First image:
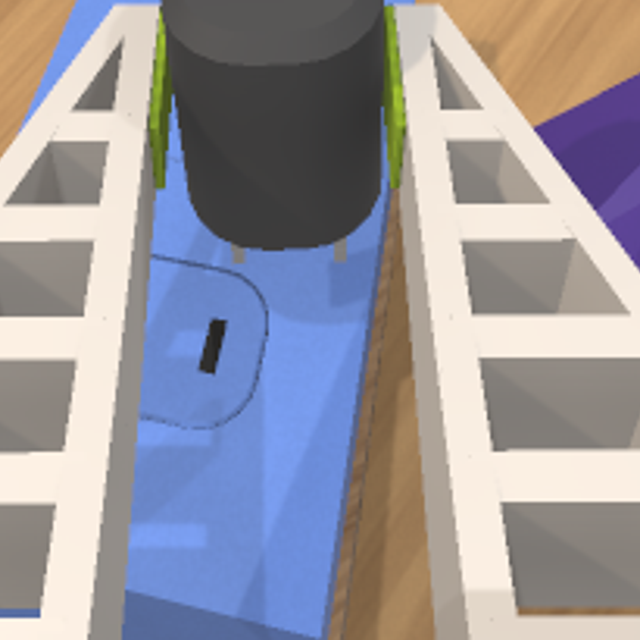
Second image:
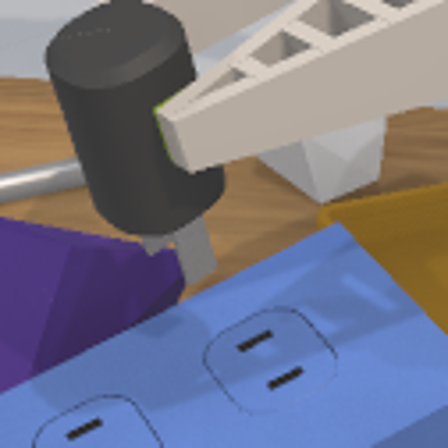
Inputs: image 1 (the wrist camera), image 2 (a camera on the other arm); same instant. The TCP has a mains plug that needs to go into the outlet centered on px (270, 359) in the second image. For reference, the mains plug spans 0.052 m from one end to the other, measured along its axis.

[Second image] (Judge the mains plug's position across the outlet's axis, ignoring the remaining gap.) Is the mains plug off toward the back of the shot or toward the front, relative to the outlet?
Toward the back
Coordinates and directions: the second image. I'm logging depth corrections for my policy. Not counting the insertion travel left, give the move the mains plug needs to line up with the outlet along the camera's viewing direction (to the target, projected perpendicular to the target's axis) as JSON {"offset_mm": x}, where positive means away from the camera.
{"offset_mm": -13.6}
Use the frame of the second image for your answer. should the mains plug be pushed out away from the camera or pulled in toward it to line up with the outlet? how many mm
pulled in toward the camera, 13.6 mm
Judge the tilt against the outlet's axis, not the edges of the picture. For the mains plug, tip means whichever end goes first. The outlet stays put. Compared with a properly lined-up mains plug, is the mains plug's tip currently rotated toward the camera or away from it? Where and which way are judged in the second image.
The tip is rotated 2° away from the camera.
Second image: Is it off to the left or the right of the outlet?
left
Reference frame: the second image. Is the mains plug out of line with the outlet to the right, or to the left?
left
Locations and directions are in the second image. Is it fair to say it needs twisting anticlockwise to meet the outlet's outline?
No
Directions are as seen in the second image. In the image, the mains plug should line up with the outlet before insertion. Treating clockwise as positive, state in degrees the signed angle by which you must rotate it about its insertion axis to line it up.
+12°
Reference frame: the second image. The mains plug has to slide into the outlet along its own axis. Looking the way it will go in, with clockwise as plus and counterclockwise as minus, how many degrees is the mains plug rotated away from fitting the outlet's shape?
-12°
